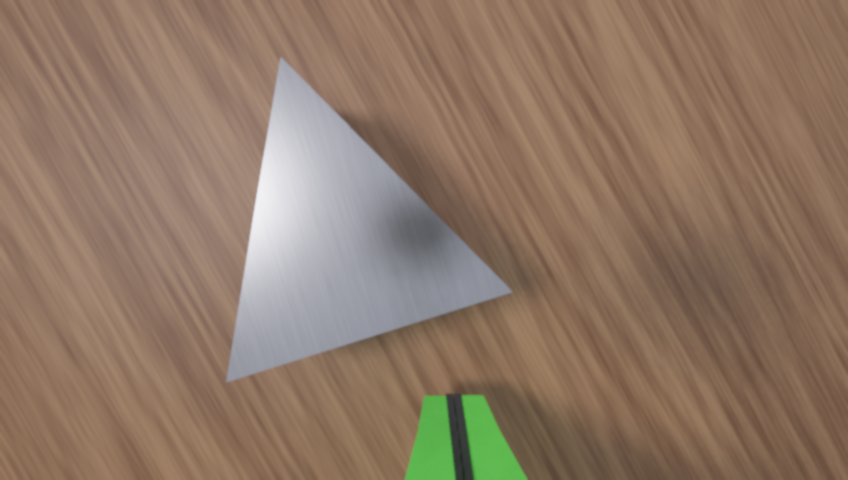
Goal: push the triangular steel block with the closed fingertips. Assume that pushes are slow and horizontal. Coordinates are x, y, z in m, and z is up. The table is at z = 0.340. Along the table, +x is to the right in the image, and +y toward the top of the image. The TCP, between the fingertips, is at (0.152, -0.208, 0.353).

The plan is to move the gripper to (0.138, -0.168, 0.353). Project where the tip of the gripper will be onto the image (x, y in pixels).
(403, 263)

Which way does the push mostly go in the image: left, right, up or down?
up

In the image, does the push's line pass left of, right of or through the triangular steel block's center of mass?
Right of it

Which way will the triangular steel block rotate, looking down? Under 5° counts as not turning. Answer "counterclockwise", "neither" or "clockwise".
counterclockwise

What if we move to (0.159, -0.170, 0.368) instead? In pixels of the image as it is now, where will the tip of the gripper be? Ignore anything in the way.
(483, 275)
